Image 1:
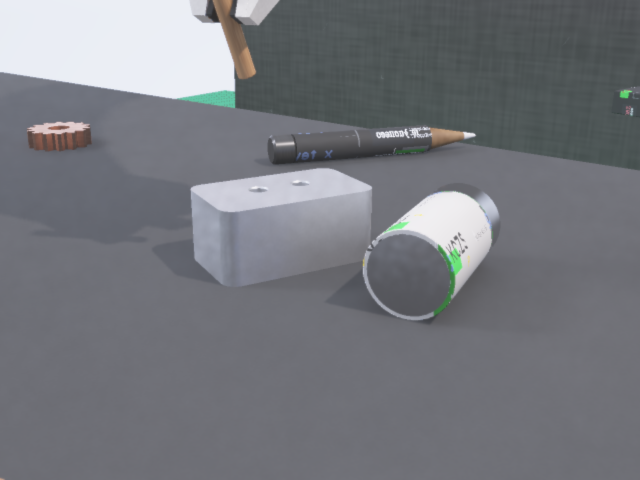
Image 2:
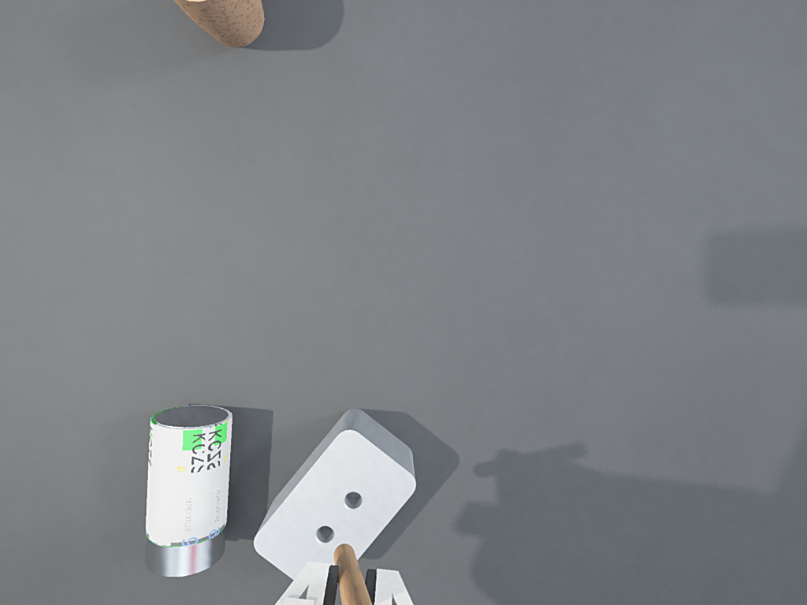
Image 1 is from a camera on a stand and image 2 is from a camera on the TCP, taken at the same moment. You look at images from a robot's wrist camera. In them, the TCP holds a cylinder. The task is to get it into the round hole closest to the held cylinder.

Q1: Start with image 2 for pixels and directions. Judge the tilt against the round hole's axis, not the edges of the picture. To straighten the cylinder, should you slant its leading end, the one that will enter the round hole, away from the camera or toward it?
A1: toward
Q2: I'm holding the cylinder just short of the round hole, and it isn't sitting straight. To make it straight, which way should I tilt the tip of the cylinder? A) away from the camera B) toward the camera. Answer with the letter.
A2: B
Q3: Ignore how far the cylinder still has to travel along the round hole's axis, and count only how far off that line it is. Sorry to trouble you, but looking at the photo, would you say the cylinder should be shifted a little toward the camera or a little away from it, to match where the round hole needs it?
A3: away
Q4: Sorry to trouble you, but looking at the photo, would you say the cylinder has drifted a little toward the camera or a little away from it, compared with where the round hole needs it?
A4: toward
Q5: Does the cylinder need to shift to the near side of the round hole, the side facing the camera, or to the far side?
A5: far
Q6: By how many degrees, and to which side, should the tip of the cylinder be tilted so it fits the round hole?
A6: 8° to the right
